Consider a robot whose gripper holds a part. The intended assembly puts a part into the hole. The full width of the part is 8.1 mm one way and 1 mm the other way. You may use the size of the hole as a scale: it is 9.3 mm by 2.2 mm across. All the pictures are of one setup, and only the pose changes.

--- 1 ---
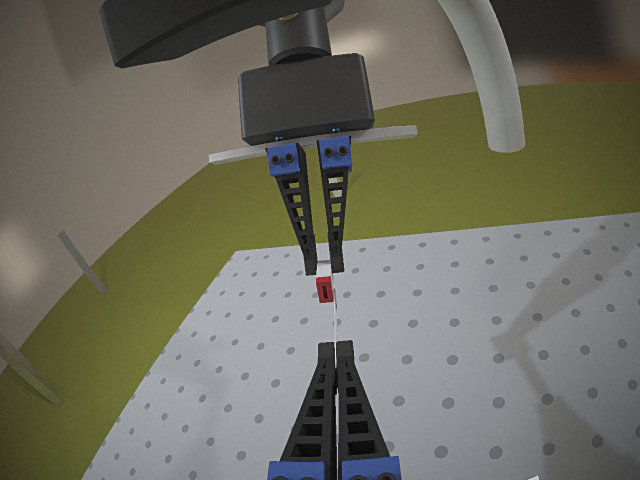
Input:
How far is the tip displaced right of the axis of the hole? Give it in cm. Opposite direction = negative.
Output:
0.58
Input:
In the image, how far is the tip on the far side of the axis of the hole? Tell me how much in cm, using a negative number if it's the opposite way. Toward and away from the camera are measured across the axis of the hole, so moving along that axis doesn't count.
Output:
0.07
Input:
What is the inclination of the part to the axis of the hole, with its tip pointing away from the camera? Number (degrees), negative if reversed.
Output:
0.0

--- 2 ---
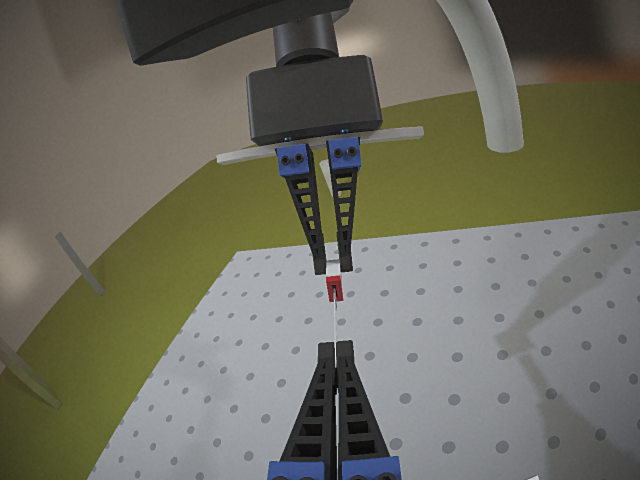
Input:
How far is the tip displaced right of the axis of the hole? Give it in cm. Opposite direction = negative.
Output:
0.00
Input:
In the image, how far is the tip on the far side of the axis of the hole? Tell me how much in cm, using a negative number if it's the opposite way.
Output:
0.00
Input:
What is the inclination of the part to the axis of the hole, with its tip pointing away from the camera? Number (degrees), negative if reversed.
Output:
0.0

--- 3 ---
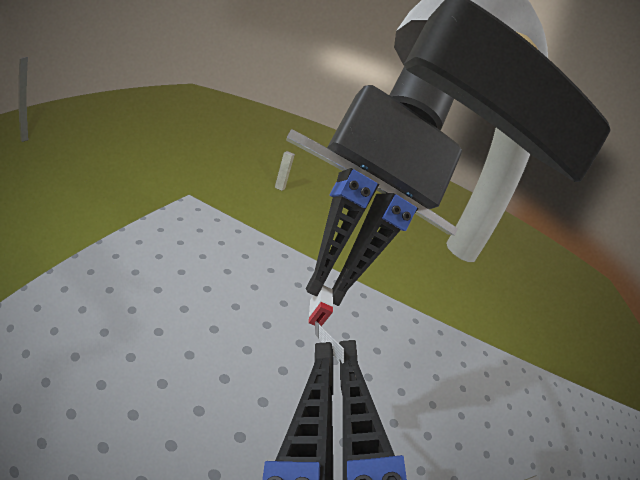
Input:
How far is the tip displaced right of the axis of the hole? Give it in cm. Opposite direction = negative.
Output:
-0.26
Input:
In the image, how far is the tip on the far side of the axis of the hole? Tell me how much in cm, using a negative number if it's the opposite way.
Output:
0.42
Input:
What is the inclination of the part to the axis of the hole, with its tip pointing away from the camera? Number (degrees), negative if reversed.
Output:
31.9

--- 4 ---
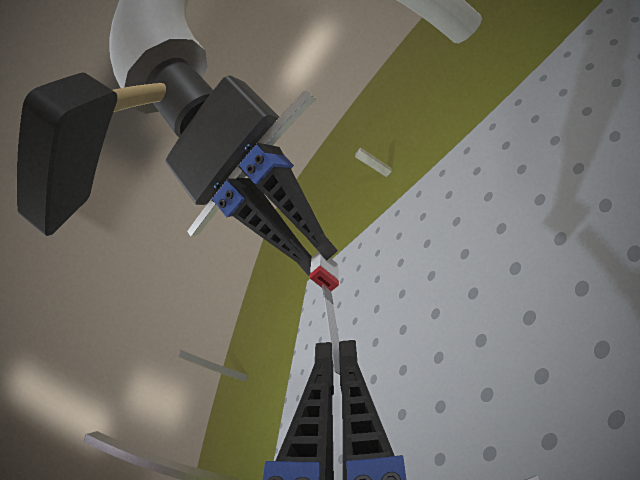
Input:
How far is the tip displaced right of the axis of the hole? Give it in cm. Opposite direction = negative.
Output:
0.14
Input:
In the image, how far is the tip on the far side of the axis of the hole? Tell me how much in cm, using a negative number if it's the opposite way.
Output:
0.15
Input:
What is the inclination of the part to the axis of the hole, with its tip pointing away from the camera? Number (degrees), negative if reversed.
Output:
-5.8
